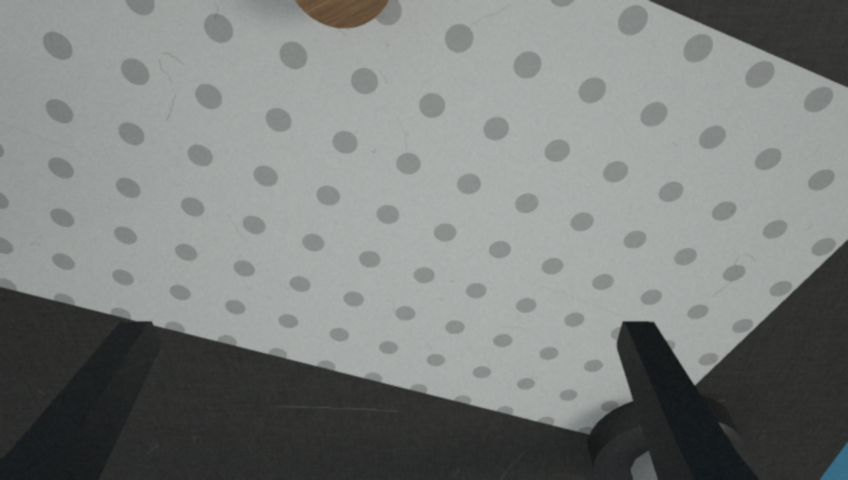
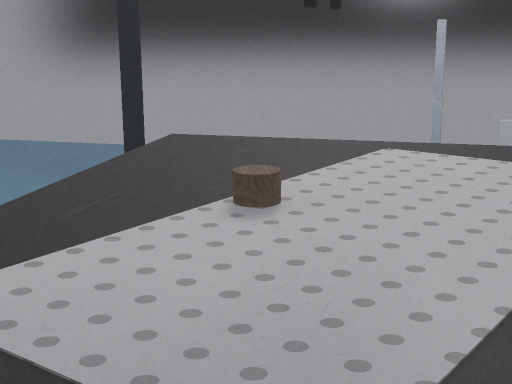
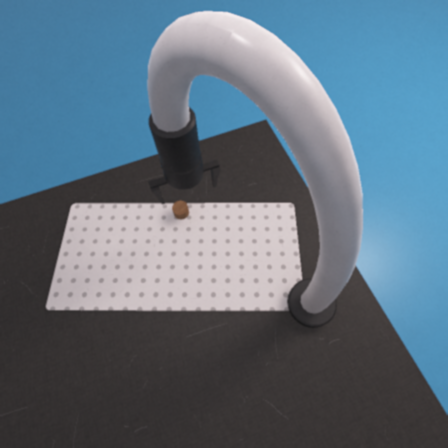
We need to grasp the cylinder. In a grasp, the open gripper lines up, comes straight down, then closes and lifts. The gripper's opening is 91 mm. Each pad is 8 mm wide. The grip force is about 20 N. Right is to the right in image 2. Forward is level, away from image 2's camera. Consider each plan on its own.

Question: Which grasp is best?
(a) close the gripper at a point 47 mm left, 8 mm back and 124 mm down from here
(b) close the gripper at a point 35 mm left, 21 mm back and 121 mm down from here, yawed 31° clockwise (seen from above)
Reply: (a)
